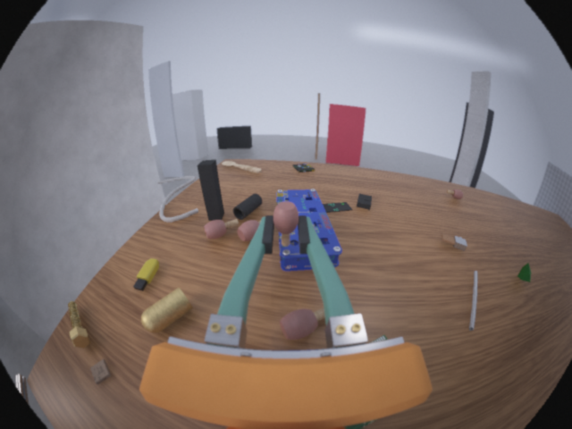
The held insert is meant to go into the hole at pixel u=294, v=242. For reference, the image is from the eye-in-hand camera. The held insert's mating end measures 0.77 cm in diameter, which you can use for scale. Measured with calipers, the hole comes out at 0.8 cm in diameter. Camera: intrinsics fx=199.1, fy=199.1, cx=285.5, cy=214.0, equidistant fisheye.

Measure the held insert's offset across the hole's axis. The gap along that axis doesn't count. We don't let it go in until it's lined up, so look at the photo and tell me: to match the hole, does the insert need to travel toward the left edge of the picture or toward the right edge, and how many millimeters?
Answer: Toward the right edge, 8 mm
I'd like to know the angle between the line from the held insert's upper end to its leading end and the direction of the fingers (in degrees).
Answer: 91
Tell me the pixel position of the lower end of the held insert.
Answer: (285, 243)
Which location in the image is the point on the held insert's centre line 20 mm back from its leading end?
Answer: (285, 226)
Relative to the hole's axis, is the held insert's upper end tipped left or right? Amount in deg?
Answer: 0°
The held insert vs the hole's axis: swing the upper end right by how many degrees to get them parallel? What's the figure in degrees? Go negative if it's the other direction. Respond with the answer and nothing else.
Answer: 0
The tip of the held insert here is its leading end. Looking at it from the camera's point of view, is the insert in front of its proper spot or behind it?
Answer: front
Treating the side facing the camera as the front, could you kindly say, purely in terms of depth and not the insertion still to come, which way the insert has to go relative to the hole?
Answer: Toward the back
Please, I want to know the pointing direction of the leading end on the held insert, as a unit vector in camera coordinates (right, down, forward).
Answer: [-0.01, 0.84, 0.54]
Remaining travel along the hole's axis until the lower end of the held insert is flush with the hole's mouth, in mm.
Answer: 5 mm
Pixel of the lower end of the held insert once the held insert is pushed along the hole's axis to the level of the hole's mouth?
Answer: (285, 247)
